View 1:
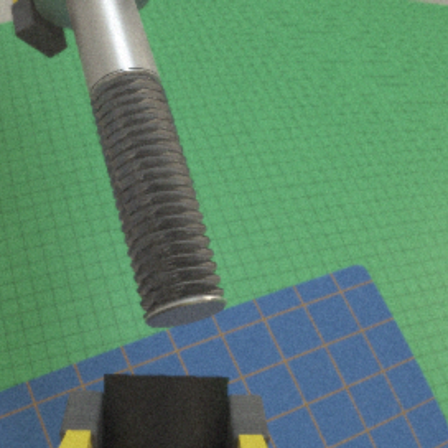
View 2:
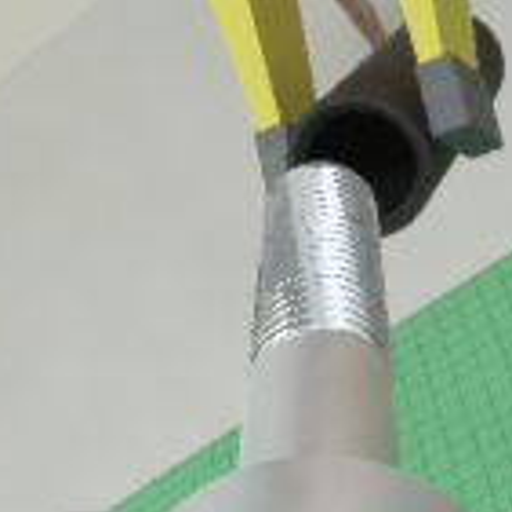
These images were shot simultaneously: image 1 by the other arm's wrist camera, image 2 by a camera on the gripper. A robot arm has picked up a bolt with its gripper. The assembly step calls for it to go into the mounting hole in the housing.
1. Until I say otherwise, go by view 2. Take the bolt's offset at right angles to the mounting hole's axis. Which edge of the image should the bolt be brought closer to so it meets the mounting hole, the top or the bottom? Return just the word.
top

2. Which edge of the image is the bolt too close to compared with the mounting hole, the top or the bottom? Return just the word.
bottom

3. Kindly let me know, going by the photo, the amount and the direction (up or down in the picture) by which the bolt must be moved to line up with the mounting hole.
Up, 3.9 mm

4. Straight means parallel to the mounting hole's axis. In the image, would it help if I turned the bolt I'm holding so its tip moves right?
Yes

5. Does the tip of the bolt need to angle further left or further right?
Further right

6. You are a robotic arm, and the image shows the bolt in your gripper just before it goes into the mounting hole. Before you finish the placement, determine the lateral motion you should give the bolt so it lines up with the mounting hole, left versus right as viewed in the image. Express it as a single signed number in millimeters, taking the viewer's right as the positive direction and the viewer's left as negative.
+2.8 mm

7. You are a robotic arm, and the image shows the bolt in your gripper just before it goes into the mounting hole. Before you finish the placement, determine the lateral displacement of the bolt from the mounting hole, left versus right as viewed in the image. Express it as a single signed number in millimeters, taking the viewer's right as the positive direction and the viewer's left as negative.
-2.8 mm

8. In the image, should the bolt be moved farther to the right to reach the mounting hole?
Yes
